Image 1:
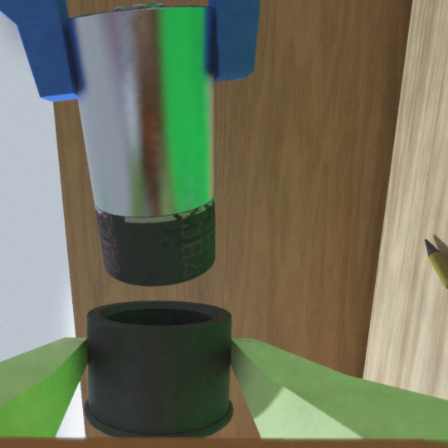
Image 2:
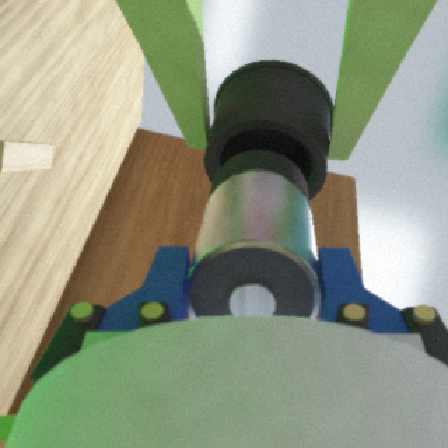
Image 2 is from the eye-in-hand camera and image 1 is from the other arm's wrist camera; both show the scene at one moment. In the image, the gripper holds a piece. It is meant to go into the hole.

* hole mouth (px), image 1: (159, 312)
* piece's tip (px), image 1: (159, 259)
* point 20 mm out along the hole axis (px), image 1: (159, 248)
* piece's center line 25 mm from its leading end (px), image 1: (152, 175)
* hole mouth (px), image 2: (264, 170)
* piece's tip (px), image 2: (259, 196)
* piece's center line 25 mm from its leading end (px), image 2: (257, 231)
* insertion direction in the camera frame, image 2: [0.12, -0.82, 0.56]
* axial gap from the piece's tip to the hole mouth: 16.7 mm
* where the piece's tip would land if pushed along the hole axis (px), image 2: (264, 162)
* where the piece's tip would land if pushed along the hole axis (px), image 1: (159, 314)
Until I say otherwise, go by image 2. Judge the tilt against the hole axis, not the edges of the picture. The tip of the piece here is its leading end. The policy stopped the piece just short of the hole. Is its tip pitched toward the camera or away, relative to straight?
Its tip is pitched away from the camera.
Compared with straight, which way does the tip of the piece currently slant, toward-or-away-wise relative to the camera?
Away from the camera
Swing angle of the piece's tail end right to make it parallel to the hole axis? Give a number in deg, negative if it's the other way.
-2
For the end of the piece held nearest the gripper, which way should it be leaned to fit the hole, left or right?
left
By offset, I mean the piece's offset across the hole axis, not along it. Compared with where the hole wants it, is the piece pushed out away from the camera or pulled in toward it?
Pulled in
